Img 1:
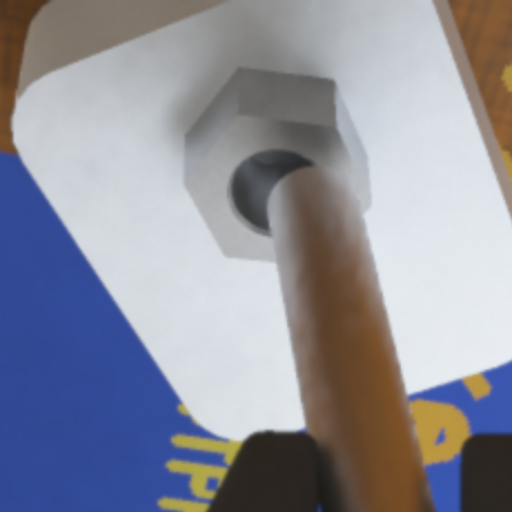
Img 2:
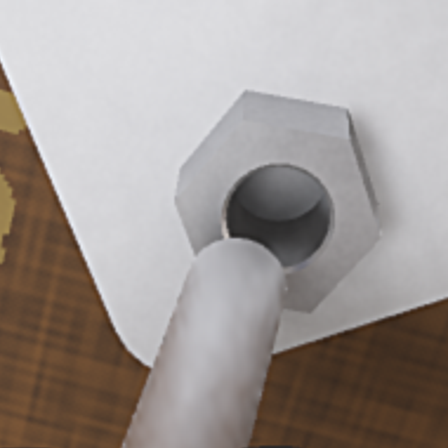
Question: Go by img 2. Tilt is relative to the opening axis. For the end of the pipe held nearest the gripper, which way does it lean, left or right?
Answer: left
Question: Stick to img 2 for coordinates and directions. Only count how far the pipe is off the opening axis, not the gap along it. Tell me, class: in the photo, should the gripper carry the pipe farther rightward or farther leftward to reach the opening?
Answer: It should carry it farther rightward.
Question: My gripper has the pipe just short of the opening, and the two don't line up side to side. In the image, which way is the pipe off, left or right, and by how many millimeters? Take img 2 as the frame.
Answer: Left, 4 mm
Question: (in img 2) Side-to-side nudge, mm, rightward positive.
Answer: 4 mm
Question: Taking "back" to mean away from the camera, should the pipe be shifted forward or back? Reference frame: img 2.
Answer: forward
